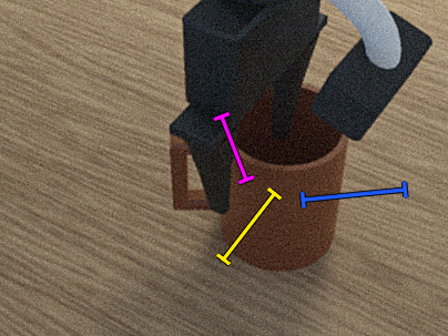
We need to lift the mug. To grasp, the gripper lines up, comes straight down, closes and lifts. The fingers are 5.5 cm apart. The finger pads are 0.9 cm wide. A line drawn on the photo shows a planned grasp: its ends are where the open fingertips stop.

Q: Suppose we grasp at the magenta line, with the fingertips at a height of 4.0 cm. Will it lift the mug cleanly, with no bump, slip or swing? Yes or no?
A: Yes
